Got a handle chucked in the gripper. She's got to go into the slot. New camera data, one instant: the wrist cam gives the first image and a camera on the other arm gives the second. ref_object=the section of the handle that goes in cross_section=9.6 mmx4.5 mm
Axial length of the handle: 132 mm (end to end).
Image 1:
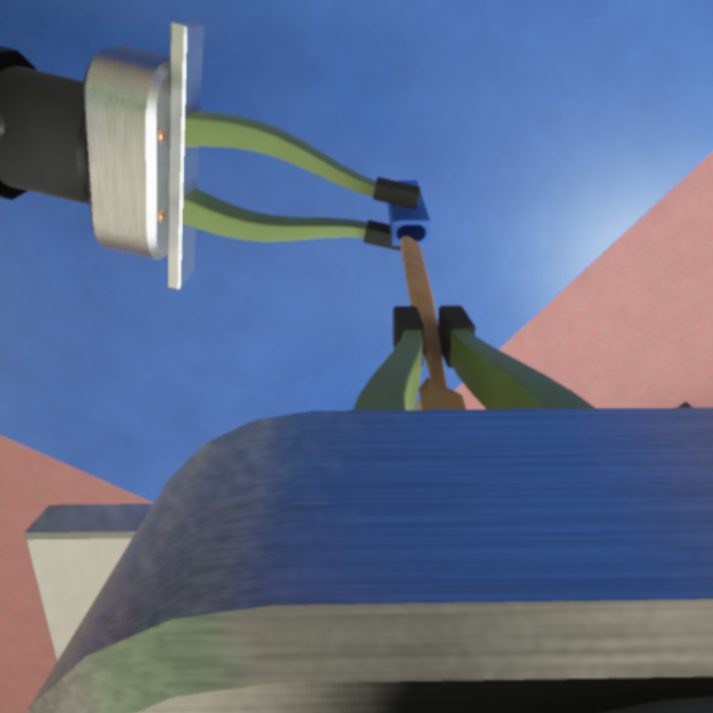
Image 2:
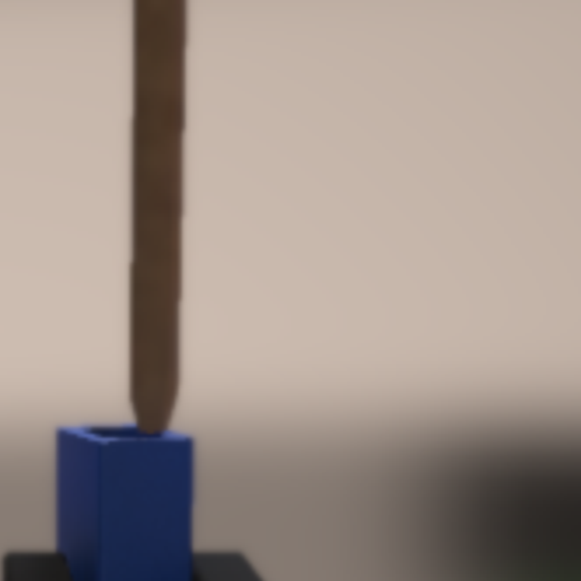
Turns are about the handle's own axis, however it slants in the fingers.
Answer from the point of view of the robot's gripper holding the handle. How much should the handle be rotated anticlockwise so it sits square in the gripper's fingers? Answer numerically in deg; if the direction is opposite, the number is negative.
31
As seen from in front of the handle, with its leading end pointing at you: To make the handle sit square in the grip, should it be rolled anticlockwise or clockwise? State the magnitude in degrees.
31 deg clockwise
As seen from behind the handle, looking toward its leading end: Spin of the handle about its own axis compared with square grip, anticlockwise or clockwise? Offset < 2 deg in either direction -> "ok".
clockwise
